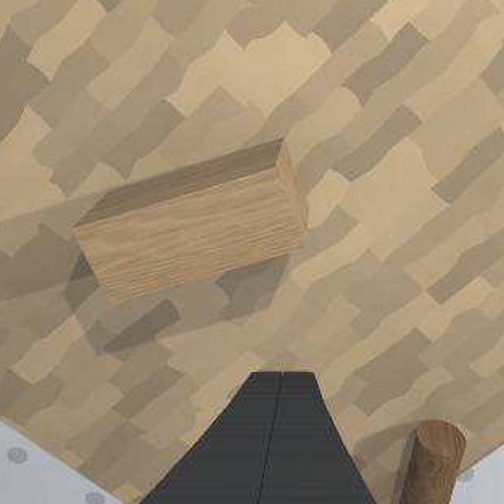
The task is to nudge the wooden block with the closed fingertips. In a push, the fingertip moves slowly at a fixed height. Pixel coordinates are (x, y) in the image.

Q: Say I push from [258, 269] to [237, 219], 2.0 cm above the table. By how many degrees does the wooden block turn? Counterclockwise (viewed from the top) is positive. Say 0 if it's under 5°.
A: 16
